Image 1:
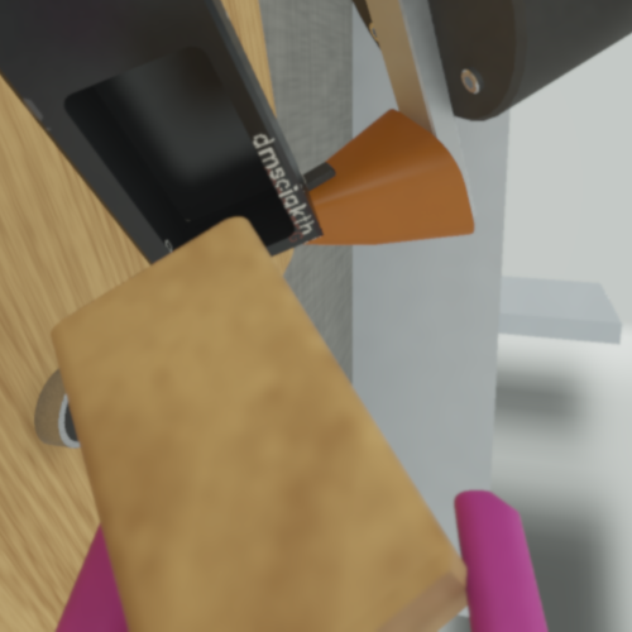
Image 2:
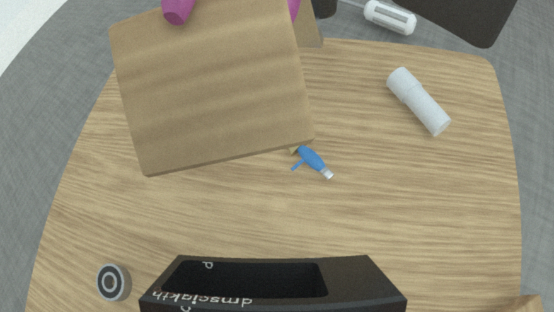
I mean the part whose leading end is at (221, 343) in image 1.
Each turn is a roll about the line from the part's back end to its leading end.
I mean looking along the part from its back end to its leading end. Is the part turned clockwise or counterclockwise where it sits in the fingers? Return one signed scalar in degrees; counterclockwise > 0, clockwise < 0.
12.8

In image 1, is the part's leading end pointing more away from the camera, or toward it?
Away
